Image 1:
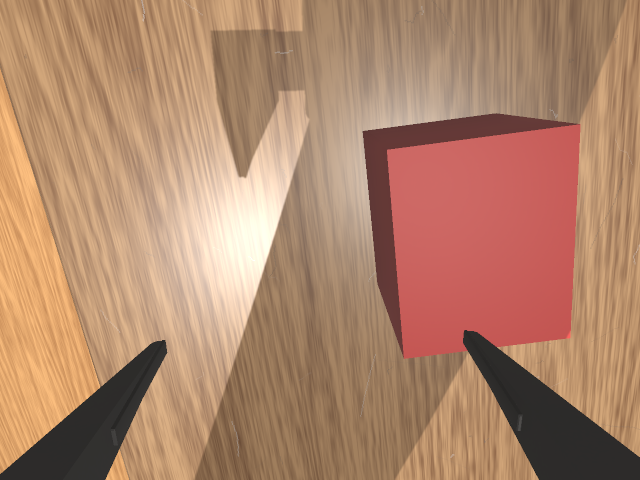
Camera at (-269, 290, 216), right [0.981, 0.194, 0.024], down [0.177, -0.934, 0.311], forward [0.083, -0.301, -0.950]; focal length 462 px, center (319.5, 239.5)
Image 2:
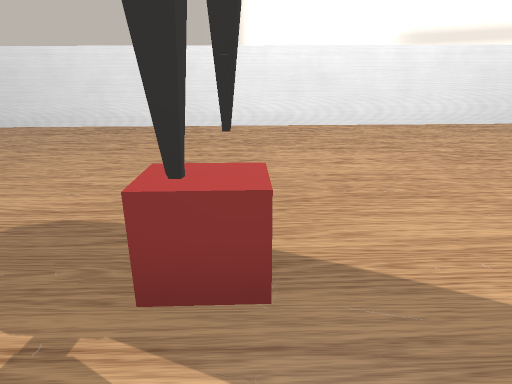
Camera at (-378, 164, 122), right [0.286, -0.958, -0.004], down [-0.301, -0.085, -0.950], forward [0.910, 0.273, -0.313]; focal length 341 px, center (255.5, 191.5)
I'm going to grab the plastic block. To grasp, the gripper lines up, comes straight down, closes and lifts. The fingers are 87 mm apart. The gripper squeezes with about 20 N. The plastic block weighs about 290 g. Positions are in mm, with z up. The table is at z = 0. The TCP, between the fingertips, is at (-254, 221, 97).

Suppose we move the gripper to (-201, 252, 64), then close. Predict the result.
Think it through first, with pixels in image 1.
Open fingertips: (354, 243) and (601, 236)
Their height above the table: 64 mm
Way in: clear.
The fingers overlap it by 5 mm from their tips.
Width at the pads: 61 mm
Once gripped, the pads press on it about 5° from head-on.
Weight: about 290 g
Center of mass: (454, 223), 3 mm horizontally from the middle of where it's gripped
The pads can hold that.
Answer: It's held firmly, and lifts cleanly.

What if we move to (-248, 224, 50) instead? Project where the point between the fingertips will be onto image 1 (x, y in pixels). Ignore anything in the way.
(330, 274)

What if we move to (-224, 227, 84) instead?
(410, 316)
